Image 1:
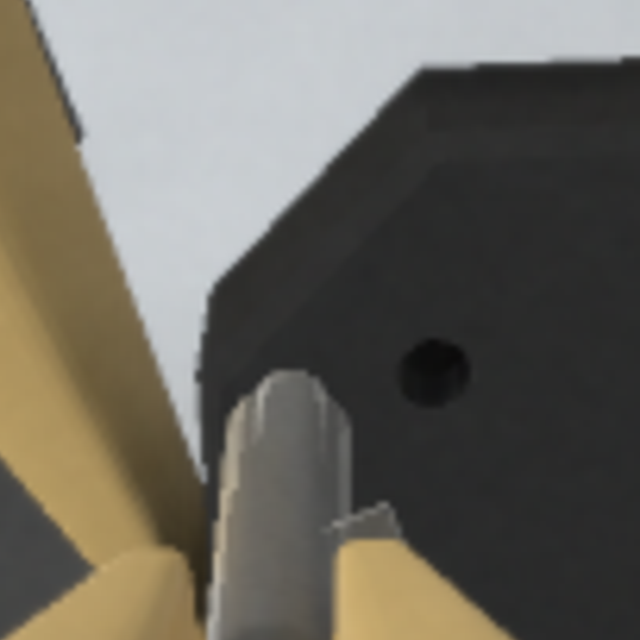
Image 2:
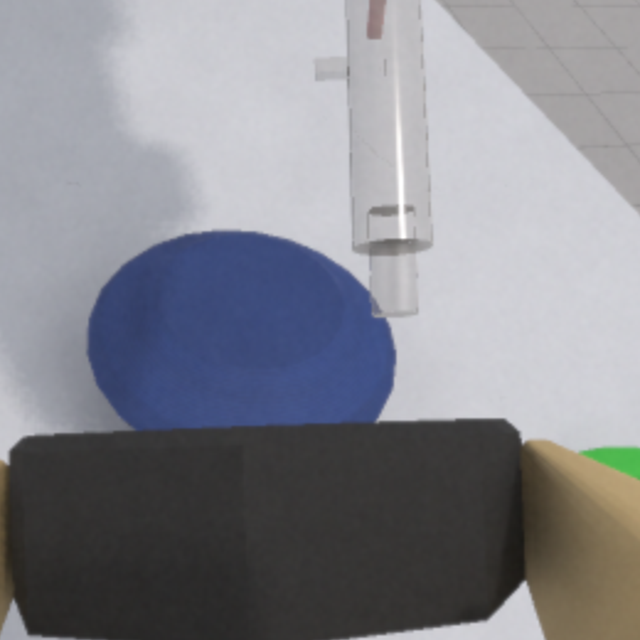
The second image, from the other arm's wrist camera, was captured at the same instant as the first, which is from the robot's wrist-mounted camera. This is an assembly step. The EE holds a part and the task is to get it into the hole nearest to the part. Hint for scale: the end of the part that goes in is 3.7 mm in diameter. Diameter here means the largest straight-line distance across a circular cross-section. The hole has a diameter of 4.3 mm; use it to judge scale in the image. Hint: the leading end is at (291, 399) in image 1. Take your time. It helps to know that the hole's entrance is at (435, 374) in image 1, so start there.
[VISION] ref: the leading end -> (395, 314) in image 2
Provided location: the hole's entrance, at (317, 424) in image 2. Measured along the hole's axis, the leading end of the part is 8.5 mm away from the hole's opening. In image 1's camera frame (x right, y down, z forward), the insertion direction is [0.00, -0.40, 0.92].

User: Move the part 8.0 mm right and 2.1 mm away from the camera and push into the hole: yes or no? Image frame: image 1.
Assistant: Yes. It's already straight, so go ahead.
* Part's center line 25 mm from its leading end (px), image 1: (278, 621)
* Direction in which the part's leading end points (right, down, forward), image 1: [0.00, -0.40, 0.92]
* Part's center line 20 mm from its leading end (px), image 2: (385, 65)
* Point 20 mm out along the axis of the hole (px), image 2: (308, 192)
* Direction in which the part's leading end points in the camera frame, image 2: [0.04, 1.00, -0.02]
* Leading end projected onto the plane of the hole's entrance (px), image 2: (399, 421)
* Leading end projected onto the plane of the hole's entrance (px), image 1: (294, 342)
